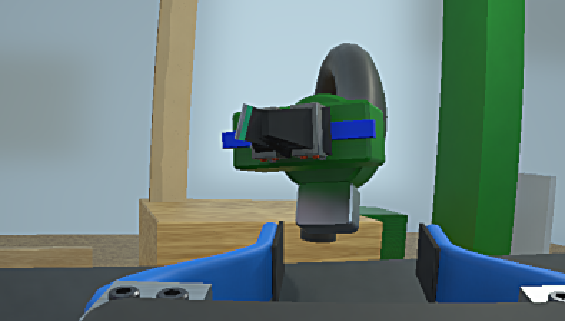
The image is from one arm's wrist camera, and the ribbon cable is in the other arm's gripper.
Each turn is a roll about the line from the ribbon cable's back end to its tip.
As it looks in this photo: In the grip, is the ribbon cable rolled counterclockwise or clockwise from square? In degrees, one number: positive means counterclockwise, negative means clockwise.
-18

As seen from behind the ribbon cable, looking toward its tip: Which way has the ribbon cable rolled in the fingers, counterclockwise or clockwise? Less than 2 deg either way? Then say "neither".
counterclockwise

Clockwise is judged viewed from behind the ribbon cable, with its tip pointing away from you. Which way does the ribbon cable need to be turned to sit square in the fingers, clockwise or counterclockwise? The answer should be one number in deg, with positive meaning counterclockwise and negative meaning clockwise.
-18

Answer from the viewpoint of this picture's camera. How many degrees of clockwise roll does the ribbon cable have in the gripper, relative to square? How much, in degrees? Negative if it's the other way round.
18

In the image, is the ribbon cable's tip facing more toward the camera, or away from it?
toward
